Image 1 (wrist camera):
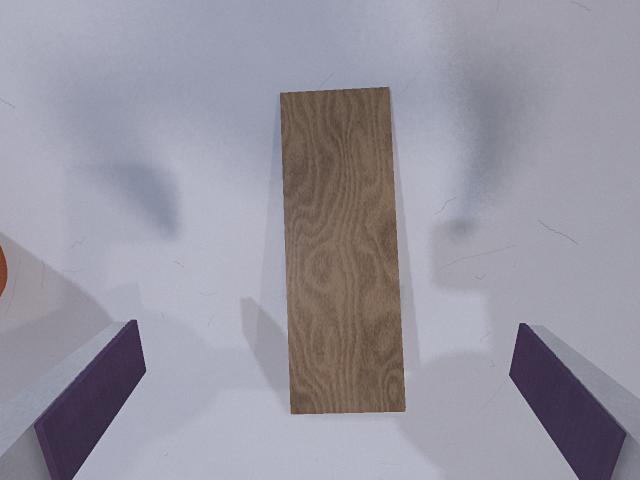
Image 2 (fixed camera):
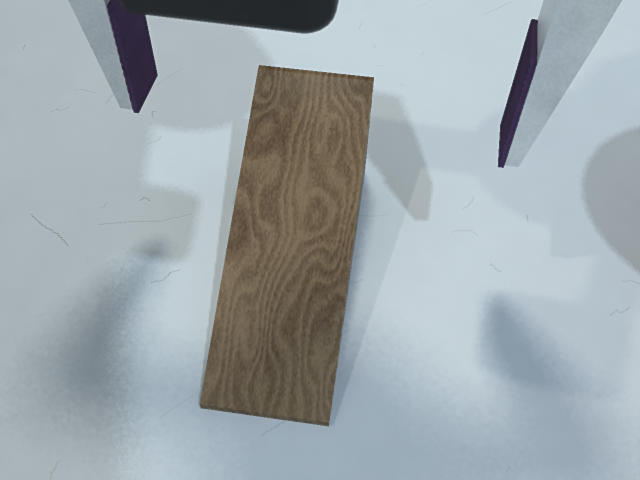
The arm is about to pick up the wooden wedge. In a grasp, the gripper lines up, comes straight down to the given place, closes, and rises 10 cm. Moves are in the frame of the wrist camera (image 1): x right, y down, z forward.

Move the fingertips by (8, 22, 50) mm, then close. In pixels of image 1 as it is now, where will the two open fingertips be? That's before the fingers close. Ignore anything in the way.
(217, 364) and (469, 366)

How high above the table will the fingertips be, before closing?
18 mm

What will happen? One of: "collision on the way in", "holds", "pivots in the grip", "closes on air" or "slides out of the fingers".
holds
